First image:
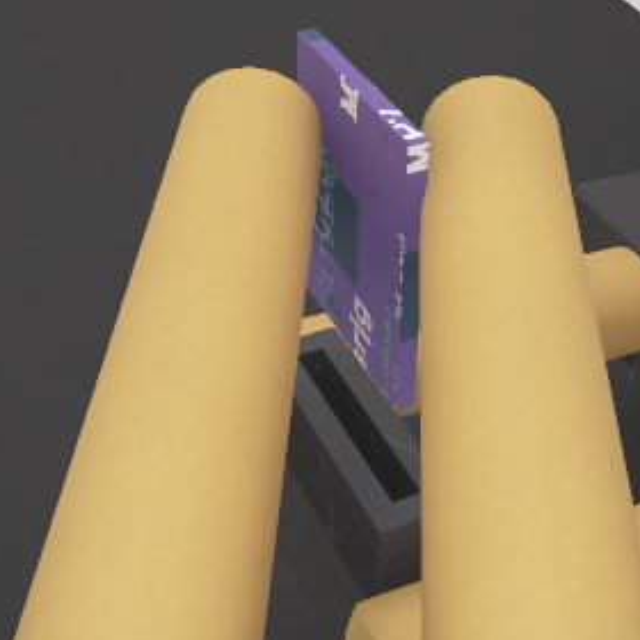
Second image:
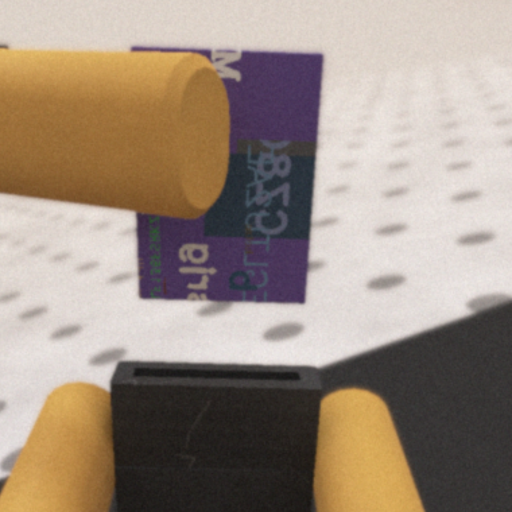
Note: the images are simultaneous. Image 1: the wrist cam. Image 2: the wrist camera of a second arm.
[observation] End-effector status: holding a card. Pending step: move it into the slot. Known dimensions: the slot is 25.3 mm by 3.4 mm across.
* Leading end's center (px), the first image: (353, 338)
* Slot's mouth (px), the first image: (354, 419)
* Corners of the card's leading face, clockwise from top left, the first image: (300, 279), (316, 274), (414, 406), (396, 413)
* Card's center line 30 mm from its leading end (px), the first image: (357, 98)
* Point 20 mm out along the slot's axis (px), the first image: (357, 281)
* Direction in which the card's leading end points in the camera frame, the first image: [-0.03, 0.84, 0.54]
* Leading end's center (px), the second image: (222, 300)
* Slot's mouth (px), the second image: (216, 374)
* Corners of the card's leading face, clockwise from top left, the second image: (140, 295), (304, 300), (305, 304), (138, 299)
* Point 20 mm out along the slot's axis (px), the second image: (219, 241)
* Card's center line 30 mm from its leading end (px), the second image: (227, 67)
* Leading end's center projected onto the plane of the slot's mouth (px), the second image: (220, 374)
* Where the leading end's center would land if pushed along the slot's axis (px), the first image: (352, 416)
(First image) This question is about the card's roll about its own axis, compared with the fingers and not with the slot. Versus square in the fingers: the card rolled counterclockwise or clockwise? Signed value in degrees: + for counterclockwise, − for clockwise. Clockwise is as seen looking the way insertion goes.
28
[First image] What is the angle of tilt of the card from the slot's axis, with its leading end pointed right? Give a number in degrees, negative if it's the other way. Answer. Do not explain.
0
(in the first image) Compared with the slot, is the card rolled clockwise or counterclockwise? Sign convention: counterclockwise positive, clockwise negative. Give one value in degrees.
0
